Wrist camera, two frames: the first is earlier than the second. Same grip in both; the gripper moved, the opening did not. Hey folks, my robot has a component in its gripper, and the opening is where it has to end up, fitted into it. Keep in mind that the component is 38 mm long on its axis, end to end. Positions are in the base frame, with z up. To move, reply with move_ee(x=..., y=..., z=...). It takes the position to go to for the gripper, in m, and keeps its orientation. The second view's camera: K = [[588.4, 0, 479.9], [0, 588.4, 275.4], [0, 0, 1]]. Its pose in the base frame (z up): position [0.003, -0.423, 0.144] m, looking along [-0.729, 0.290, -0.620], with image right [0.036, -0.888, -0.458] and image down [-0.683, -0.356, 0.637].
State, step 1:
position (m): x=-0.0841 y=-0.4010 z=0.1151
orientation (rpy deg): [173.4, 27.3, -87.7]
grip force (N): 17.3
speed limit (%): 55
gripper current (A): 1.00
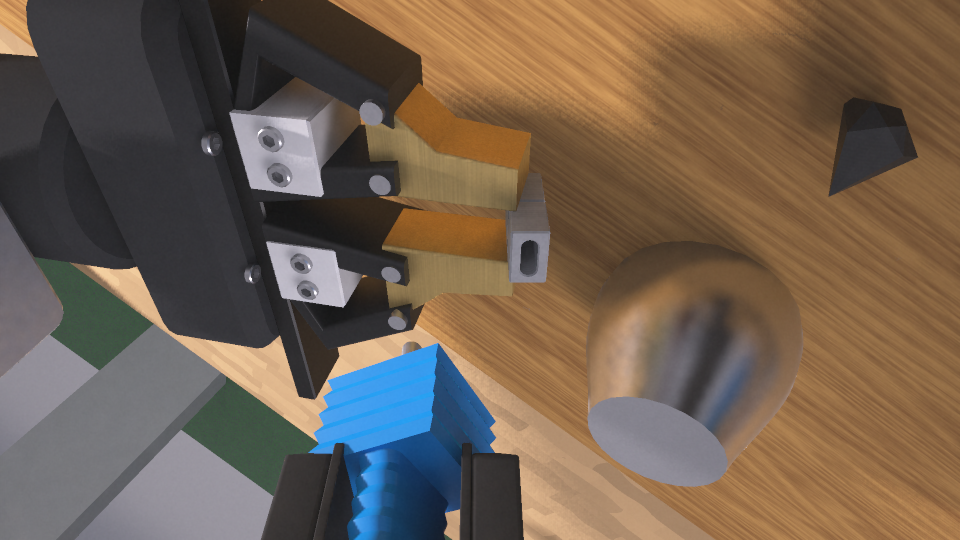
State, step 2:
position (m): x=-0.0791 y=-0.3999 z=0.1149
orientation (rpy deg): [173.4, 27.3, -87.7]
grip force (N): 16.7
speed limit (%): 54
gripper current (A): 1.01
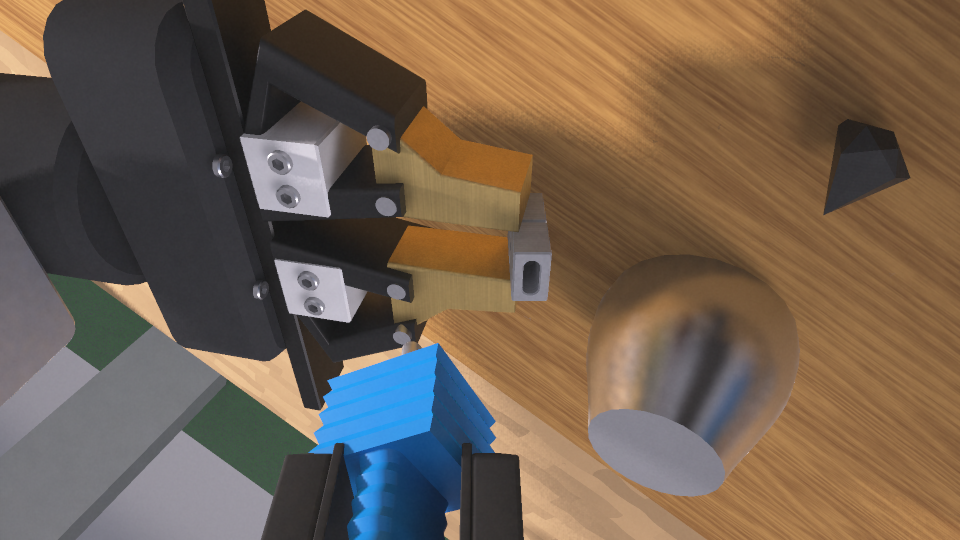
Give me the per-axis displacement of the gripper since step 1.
x=0.0050 y=0.0011 z=-0.0002
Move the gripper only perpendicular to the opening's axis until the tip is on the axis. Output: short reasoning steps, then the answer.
Now at x=-0.0791 y=-0.3999 z=0.1149
Move by x=-0.0007 y=-0.0188 z=-0.0095
x: -0.0791 - 0.0007 = -0.0798
y: -0.3999 - 0.0188 = -0.4187
z: 0.1149 - 0.0095 = 0.1054
So: move_ee(x=-0.0798, y=-0.4187, z=0.1054)
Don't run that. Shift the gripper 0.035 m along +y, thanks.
move_ee(x=-0.0791, y=-0.3649, z=0.1149)
